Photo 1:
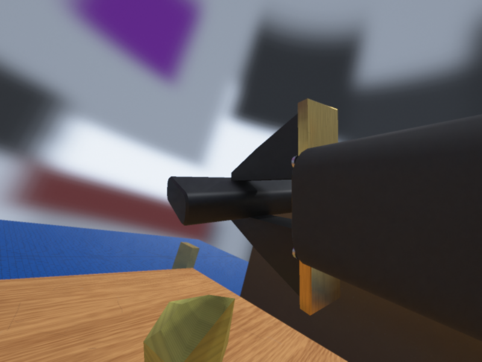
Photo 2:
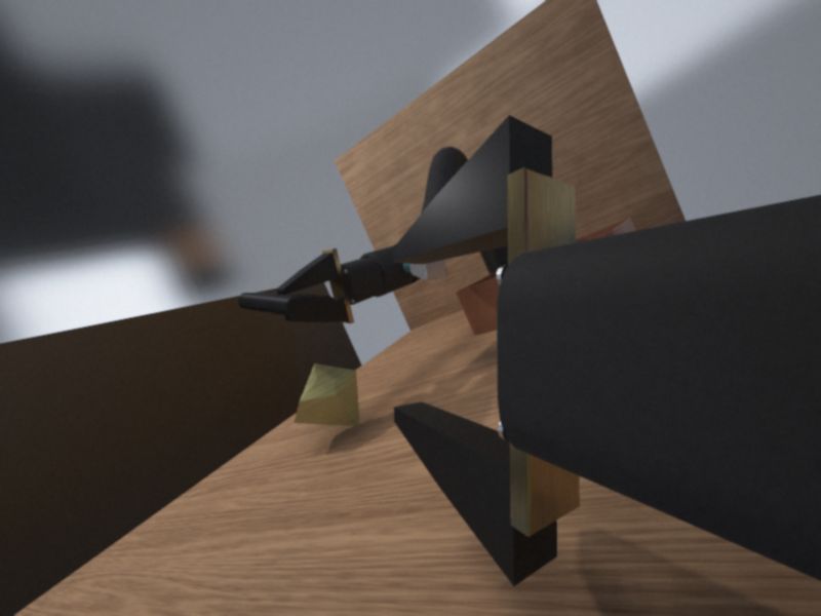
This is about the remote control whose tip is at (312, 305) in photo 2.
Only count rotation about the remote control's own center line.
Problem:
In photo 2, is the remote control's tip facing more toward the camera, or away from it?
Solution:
toward
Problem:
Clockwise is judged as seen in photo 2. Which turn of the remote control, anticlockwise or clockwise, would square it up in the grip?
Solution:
anticlockwise
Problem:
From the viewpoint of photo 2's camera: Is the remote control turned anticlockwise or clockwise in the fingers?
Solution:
clockwise
